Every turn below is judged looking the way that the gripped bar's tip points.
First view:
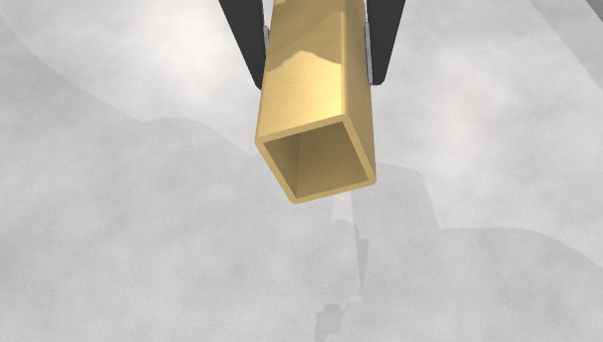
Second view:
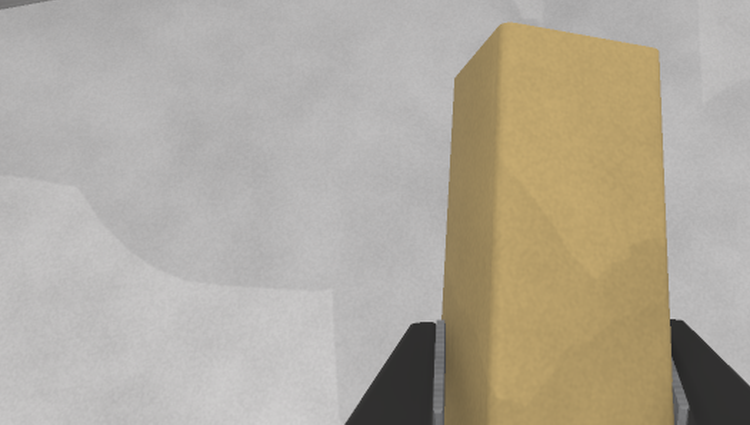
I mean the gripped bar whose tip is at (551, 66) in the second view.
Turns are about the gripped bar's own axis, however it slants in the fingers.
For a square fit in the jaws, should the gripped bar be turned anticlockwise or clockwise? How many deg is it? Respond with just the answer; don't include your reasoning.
17.4 degrees anticlockwise
